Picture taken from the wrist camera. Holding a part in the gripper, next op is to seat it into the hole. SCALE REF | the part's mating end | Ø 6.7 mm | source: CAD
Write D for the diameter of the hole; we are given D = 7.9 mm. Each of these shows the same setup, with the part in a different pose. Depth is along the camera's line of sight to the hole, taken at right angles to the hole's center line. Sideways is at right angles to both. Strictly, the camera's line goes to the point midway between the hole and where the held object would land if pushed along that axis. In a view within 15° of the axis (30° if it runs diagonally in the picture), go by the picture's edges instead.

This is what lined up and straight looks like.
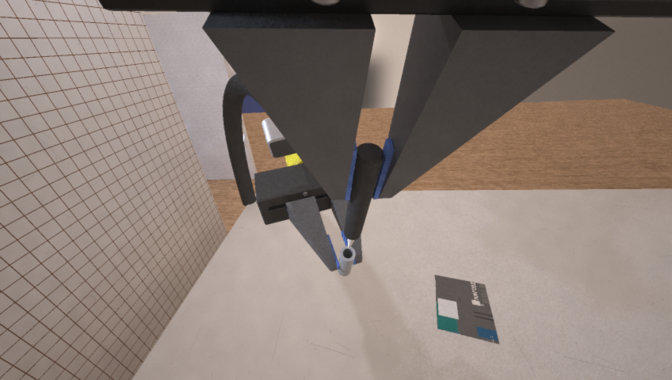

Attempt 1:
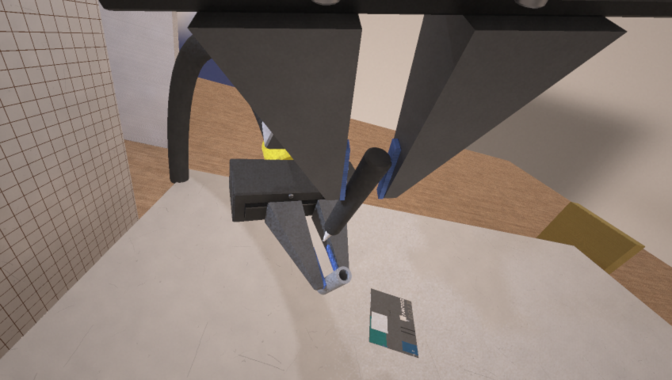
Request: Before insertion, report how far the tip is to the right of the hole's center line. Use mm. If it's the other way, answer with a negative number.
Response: -17
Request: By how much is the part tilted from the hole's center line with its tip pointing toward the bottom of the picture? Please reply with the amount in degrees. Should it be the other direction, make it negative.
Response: -3
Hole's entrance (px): (344, 274)

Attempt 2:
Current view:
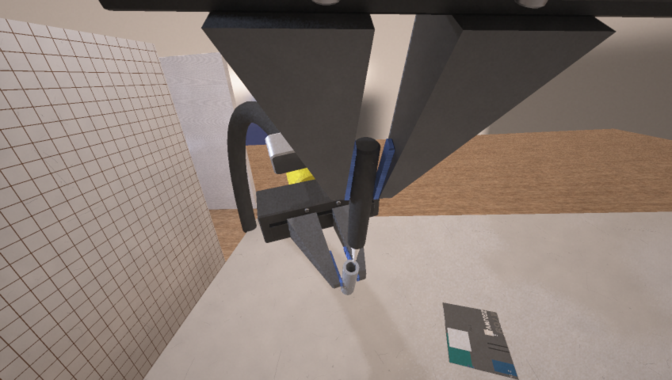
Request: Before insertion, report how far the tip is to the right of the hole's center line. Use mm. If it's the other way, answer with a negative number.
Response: 2
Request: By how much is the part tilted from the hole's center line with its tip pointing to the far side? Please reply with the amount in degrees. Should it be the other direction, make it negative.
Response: -1
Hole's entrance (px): (351, 267)

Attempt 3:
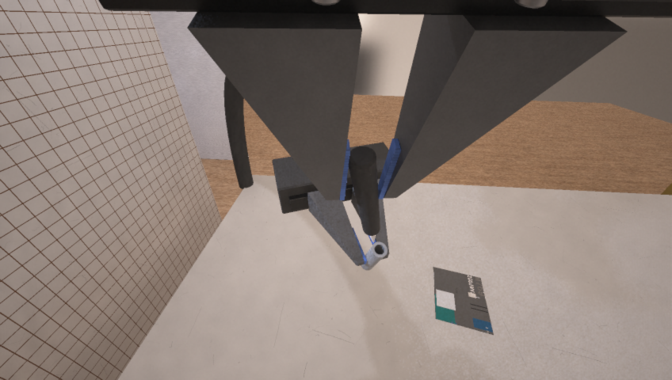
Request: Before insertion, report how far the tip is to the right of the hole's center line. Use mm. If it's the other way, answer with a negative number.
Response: -6
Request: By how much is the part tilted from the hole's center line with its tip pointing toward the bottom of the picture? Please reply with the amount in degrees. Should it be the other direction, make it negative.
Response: 0
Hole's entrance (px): (379, 249)

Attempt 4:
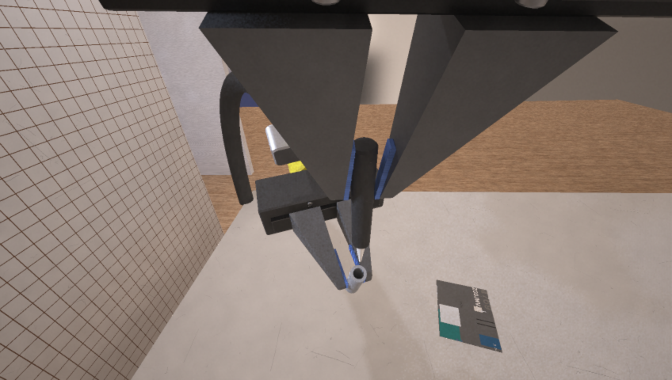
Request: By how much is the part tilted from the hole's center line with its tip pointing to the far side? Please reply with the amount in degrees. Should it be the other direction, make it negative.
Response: -5
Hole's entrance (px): (358, 273)

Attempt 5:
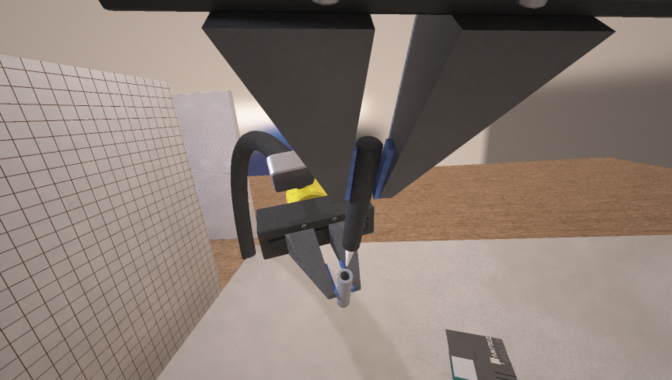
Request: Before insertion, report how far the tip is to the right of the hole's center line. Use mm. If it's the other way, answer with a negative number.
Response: 1
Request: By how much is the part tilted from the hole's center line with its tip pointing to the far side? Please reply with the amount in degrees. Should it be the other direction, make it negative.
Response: 4
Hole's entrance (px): (345, 275)

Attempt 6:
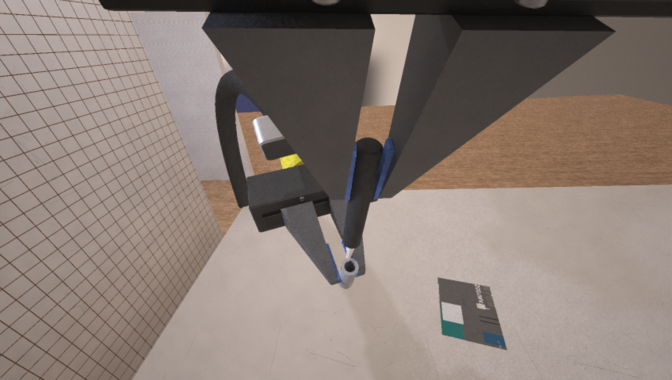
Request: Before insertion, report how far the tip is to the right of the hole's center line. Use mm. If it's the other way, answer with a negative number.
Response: -2
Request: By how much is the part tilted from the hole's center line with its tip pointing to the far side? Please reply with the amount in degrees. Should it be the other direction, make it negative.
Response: -8
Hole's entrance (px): (349, 266)

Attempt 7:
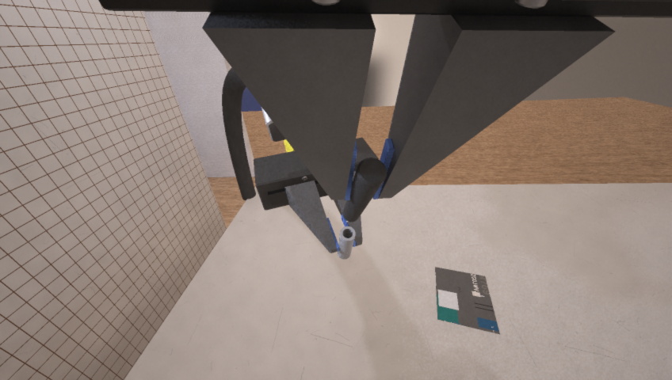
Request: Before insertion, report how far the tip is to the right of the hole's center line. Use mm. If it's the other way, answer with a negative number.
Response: -2
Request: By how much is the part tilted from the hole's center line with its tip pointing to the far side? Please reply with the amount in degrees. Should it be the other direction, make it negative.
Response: 15
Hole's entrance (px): (347, 233)
